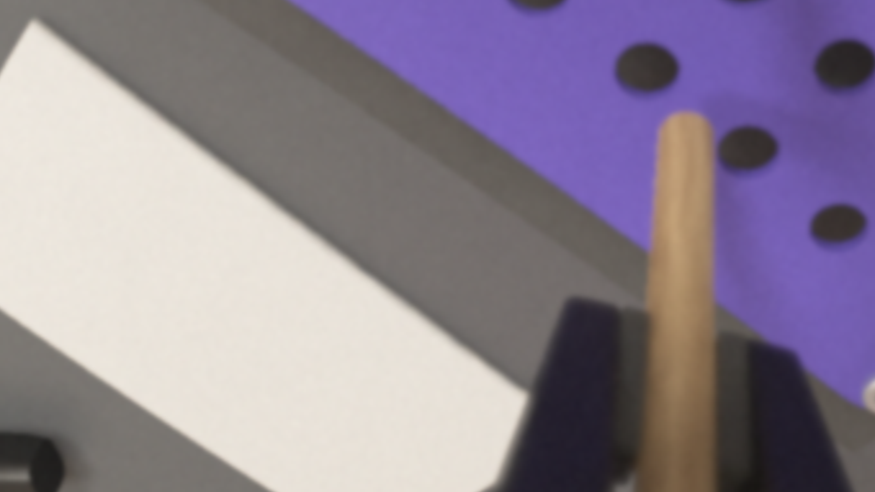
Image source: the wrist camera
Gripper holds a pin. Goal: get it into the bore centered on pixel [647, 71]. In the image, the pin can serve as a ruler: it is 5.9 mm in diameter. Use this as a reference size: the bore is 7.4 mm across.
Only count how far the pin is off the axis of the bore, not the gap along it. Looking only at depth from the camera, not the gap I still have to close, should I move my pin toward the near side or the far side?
Toward the near side.
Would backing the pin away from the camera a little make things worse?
Yes
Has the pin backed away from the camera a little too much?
Yes
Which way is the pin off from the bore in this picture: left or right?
right
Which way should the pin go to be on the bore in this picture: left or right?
left
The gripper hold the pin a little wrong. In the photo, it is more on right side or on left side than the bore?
Right side
